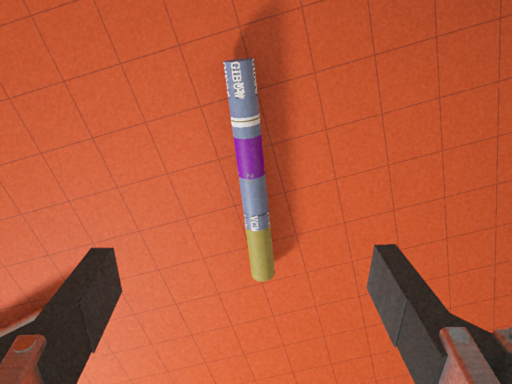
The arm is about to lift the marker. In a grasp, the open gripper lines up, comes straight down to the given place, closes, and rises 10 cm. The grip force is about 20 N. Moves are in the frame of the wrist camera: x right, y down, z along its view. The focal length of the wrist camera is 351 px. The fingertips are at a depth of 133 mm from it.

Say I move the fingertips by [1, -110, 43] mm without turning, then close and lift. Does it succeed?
No
